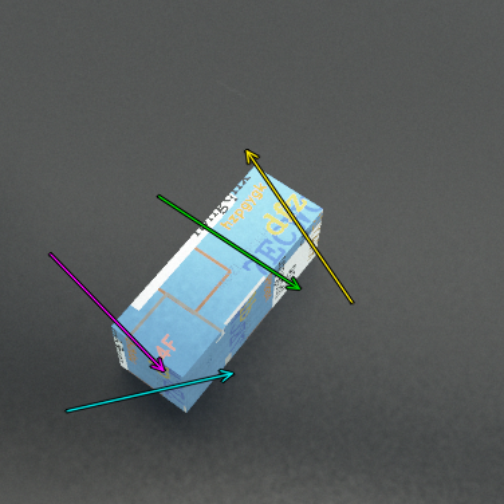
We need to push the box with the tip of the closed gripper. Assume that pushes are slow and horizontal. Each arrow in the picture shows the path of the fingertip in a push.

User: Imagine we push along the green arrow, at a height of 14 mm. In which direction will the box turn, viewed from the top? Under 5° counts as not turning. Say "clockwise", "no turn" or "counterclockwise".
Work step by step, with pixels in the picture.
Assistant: The push goes from (158, 196) to (299, 288).
In the picture, it goes mostly right.
The center of mass is at (220, 288).
The push's line passes above the center of mass.
Pushing right, above the center of mass, turns it clockwise.
Answer: clockwise
